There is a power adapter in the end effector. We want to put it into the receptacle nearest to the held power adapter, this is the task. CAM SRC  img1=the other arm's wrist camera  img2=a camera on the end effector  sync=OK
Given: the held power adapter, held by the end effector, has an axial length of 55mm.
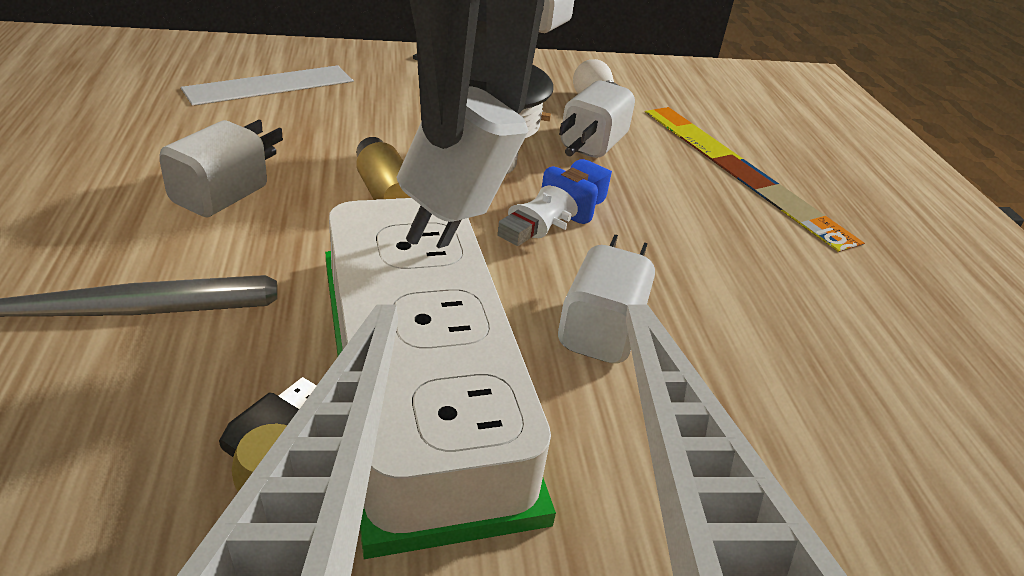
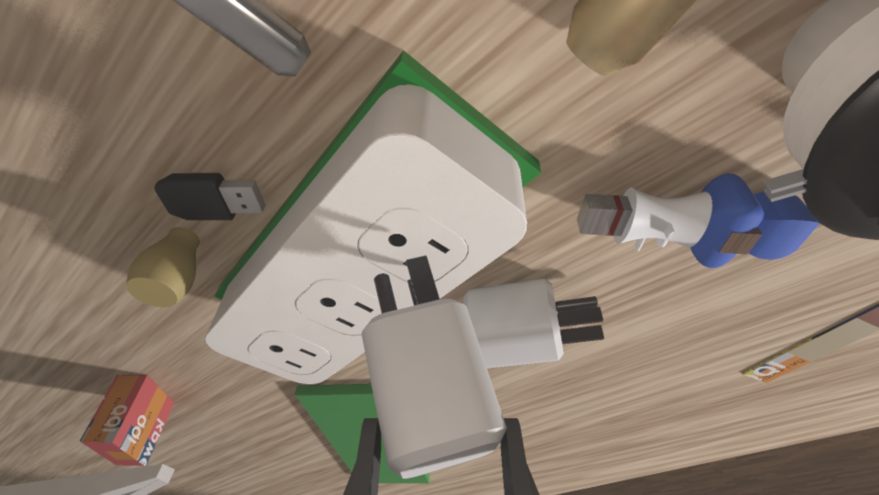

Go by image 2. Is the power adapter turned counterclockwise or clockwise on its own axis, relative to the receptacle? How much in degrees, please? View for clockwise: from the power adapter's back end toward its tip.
Counterclockwise, 40°
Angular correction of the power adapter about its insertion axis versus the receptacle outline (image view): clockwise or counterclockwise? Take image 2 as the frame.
clockwise
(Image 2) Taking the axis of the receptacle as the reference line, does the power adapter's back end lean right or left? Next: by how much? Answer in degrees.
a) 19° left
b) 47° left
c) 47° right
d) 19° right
d
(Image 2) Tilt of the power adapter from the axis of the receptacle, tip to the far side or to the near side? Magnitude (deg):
Near side, 11°
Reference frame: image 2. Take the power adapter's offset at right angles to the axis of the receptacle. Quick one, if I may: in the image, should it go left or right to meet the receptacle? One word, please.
right
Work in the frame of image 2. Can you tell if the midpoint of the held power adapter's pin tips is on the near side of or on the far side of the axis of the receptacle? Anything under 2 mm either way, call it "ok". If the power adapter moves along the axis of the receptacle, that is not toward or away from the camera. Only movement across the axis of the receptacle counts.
Far side
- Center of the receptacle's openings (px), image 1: (419, 244)
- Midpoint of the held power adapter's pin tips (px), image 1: (421, 238)
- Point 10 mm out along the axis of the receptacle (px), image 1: (420, 222)
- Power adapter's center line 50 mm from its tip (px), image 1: (479, 117)
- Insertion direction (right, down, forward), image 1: [-0.10, 0.78, 0.62]
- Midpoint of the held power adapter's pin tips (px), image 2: (400, 272)
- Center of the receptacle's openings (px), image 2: (412, 249)
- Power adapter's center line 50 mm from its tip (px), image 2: (444, 440)
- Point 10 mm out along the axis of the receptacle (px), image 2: (410, 273)
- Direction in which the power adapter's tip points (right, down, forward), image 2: [-0.26, -0.83, 0.49]
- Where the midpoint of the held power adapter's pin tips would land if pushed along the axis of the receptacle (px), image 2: (402, 257)
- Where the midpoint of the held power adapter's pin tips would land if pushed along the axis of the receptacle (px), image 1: (420, 252)
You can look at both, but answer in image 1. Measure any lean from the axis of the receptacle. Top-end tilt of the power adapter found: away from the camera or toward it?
The top end is tilted 6° away from the camera.
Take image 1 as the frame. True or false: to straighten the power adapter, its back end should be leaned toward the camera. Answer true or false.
true
